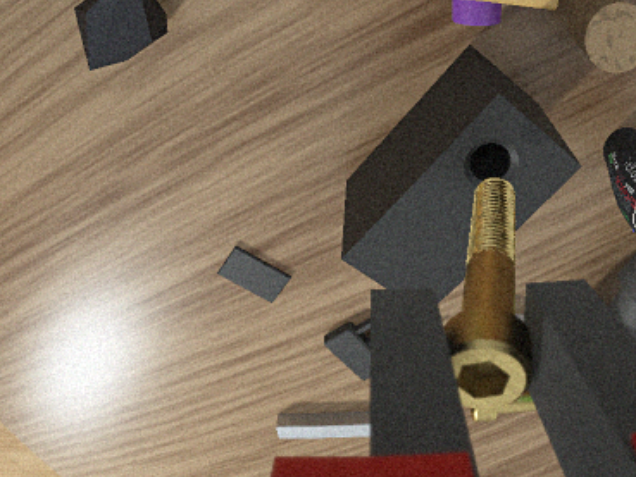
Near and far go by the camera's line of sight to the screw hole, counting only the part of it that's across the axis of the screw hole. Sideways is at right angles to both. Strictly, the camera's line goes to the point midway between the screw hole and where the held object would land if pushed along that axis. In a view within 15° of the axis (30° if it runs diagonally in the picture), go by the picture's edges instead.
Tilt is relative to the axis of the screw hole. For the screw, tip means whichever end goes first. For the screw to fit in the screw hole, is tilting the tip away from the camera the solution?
No

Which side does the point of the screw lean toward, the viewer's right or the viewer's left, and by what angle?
The viewer's right, 10.5°

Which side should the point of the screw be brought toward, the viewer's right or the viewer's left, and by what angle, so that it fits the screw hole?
The viewer's left, 10.5°

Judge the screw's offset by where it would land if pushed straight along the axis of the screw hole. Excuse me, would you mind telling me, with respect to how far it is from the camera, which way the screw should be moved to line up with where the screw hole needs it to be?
Nearer the camera

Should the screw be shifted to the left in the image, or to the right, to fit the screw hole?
It should be shifted to the right.

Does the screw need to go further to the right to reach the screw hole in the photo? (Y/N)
Y

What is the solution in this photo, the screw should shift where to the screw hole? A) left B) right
B
